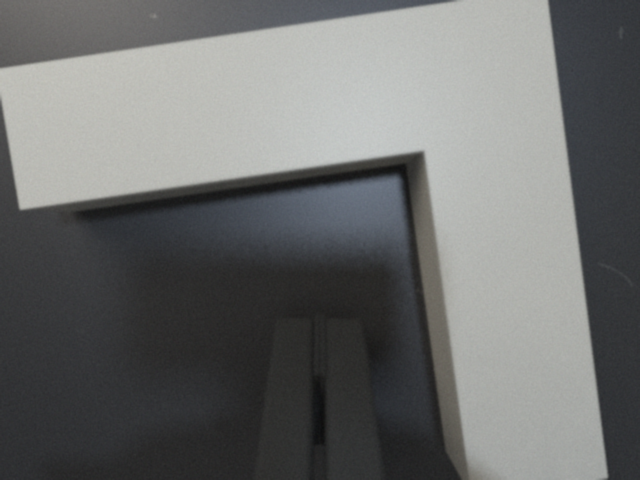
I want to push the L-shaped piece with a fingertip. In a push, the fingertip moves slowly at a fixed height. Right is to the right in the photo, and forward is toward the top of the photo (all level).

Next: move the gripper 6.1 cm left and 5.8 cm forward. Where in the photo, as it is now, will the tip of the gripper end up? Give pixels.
[55, 99]

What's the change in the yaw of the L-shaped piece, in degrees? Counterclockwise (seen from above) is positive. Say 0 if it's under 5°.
-20
